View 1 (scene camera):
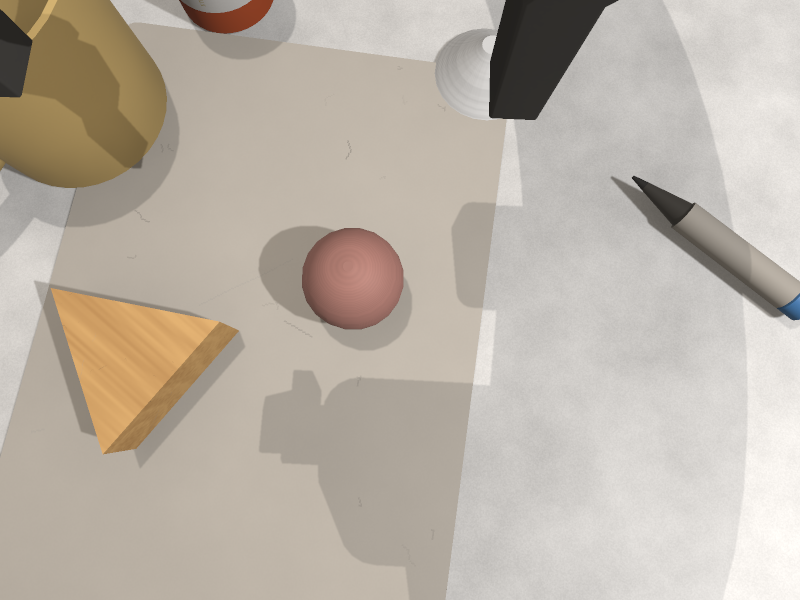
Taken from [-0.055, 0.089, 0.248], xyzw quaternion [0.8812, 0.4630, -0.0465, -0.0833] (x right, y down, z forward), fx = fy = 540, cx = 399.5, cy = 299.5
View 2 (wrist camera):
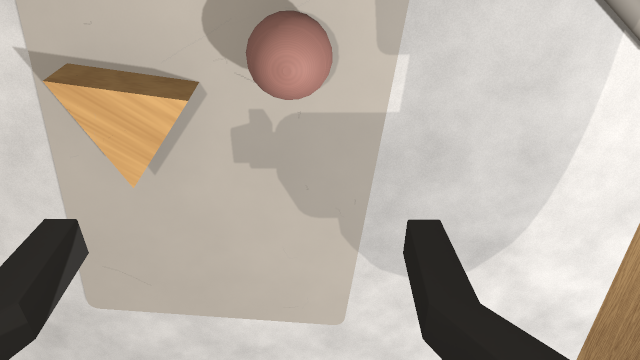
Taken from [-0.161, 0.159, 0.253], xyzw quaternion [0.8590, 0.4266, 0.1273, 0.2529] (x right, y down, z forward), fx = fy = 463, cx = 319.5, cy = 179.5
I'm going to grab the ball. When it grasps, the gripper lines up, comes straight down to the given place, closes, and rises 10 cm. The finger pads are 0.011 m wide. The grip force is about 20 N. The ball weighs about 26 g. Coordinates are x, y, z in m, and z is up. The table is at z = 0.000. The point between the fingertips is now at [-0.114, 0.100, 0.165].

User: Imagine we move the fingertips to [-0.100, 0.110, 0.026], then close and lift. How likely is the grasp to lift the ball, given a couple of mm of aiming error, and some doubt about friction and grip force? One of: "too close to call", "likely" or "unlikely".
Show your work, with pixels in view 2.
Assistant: Open fingertips: [235, 64] and [392, 65]
Their height above the table: 0.026 m
Way in: clear.
The fingers overlap it by 0.018 m from their tips.
Width at the pads: 0.042 m
Once gripped, the pads press on it about 10° from head-on.
Weight: about 26 g
Center of mass: [289, 56], 0.003 m horizontally from the middle of where it's gripped
The pads can hold that.
Answer: likely

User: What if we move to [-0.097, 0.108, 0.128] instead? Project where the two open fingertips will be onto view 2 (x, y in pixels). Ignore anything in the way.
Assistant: [192, 183] and [436, 184]

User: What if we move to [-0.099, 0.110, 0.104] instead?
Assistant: [208, 139] and [425, 139]

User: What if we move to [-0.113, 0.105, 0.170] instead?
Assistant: [91, 241] and [427, 241]

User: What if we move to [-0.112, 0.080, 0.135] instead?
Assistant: [89, 207] and [339, 208]

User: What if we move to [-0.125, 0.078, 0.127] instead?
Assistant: [61, 168] and [308, 169]

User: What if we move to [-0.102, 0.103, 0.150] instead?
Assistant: [147, 221] and [427, 221]

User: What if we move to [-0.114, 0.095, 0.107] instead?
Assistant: [145, 136] and [367, 137]
